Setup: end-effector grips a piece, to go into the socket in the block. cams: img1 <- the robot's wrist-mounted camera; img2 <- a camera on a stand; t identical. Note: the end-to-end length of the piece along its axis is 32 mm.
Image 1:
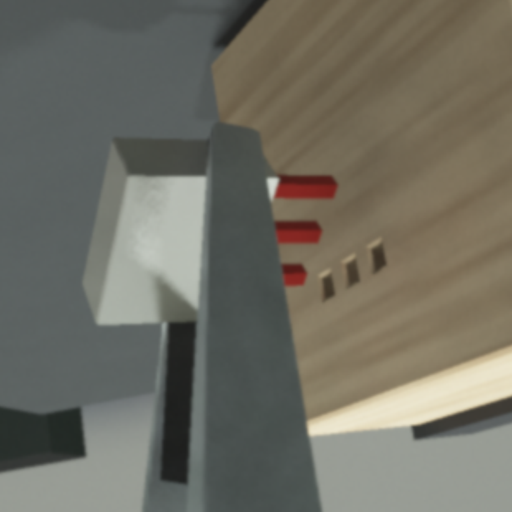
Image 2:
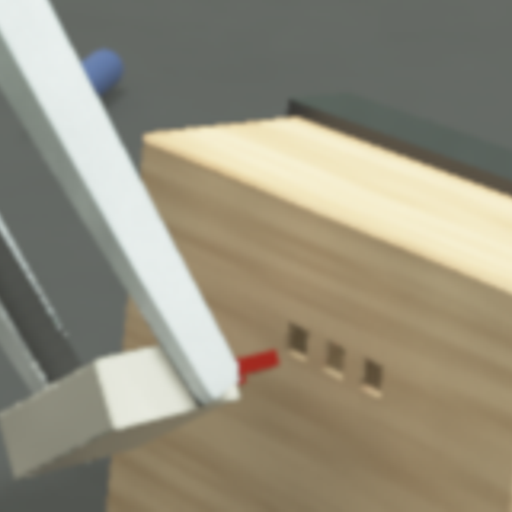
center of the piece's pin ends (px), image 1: (317, 232)
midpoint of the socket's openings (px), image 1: (350, 271)
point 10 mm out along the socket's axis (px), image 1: (293, 273)
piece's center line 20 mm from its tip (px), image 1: (189, 232)
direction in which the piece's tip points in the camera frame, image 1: [0.93, 0.00, 0.38]
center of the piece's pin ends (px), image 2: (240, 376)
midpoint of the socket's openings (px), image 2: (333, 358)
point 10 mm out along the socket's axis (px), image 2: (279, 369)
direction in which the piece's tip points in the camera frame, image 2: [0.71, 0.00, 0.71]
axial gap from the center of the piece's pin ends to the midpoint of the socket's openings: 9.6 mm
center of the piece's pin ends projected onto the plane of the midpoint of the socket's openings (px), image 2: (291, 366)
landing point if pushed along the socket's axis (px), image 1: (373, 230)
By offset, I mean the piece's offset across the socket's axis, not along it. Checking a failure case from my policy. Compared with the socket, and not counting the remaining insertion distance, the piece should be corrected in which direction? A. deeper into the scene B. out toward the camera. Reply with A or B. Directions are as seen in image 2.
B
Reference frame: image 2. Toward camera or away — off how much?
9.4 mm away from the camera.
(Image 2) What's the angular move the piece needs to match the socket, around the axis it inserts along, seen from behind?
35 degrees clockwise
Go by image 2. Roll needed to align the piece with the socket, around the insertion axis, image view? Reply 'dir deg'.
cw 35
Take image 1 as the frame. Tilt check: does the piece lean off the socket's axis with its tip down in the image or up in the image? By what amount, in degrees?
1° down
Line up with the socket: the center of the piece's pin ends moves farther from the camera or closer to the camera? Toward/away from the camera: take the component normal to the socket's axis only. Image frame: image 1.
farther
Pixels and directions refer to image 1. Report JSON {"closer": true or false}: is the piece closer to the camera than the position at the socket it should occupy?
{"closer": true}
